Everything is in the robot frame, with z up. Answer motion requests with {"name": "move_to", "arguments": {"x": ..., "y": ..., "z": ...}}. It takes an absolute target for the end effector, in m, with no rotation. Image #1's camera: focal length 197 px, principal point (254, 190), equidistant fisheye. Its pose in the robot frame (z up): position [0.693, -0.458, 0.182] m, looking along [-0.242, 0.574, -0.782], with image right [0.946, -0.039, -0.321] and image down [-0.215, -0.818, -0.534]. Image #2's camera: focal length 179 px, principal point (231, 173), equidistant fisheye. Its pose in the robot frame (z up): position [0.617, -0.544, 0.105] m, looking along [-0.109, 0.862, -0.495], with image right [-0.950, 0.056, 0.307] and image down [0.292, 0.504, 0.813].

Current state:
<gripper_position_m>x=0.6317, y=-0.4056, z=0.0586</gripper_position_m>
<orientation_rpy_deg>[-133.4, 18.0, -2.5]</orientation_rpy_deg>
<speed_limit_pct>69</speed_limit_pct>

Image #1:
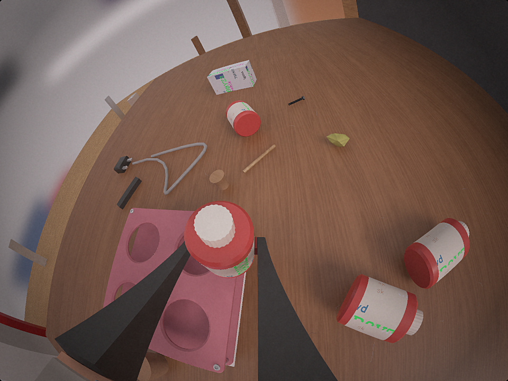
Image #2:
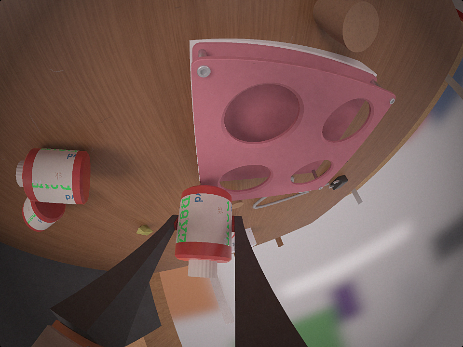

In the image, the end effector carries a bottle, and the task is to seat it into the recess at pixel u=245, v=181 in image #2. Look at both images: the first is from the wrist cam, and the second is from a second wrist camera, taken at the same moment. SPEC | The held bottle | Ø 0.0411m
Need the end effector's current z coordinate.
0.0586 m
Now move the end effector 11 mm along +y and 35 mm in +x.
{"name": "move_to", "arguments": {"x": 0.6667, "y": -0.3946, "z": 0.0586}}
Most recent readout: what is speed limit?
69%
